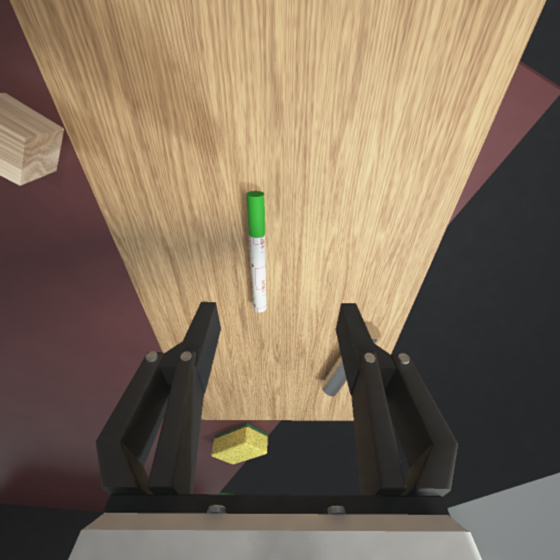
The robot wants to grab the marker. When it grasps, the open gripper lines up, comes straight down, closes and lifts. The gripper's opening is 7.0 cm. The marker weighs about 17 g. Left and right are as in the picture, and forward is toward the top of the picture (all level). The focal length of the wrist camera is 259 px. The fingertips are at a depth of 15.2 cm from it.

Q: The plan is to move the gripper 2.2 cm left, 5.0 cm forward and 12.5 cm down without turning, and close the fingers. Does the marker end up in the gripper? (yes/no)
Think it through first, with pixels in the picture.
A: Open fingertips: [212, 168] and [294, 169]
Their height above the table: 0.6 cm
Way in: clear.
Between the pads: nothing. They close 0.9 cm to the side of it.
Answer: no

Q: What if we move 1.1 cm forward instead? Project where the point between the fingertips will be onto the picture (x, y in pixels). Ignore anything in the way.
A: [278, 302]

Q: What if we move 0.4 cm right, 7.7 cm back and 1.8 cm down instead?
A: [283, 366]

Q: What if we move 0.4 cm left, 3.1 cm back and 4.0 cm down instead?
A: [274, 307]

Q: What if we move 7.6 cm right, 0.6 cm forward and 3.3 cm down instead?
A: [391, 276]

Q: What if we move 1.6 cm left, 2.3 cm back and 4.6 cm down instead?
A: [258, 295]

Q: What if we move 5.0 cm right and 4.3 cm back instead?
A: [351, 360]

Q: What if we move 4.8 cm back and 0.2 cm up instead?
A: [278, 367]

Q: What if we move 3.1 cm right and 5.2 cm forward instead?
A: [345, 238]
